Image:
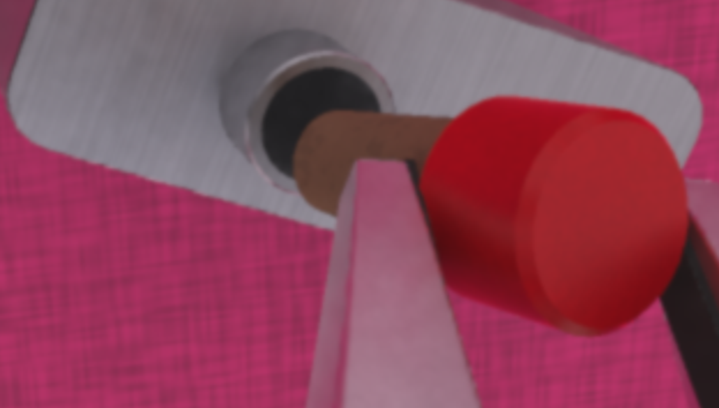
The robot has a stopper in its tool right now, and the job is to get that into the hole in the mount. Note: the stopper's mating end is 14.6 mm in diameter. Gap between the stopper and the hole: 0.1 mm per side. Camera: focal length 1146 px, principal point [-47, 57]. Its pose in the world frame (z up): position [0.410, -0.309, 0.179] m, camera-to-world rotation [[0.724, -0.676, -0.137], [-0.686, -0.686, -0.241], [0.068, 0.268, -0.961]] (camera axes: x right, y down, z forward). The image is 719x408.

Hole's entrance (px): [321, 126]
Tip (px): [336, 162]
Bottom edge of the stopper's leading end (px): [338, 212]
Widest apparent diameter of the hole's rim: 125 px
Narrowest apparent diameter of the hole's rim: 111 px
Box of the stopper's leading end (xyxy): [293, 110, 377, 213]
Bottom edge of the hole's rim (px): [316, 183]
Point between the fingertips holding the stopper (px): [522, 184]
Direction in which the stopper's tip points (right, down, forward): [-0.35, -0.07, 0.93]
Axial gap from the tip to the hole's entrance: 5 mm
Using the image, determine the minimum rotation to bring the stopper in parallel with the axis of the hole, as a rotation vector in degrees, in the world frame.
[-4, -20, 0]
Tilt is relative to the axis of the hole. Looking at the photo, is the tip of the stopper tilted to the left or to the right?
To the left.
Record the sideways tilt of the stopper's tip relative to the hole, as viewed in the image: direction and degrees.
Left, 17°
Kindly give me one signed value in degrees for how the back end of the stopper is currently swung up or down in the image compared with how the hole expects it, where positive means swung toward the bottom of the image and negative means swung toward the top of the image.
-11°
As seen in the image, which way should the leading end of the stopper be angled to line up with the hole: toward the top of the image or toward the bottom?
top
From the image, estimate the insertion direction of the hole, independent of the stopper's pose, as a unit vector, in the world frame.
[0.00, 0.00, -1.00]
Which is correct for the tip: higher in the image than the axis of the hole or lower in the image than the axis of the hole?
Lower
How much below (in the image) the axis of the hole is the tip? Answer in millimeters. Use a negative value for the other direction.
3
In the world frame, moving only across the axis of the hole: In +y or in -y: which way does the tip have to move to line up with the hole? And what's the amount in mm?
+y, 2 mm
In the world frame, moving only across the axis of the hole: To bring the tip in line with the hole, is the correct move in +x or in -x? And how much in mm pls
+x, 2 mm
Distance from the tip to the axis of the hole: 3 mm
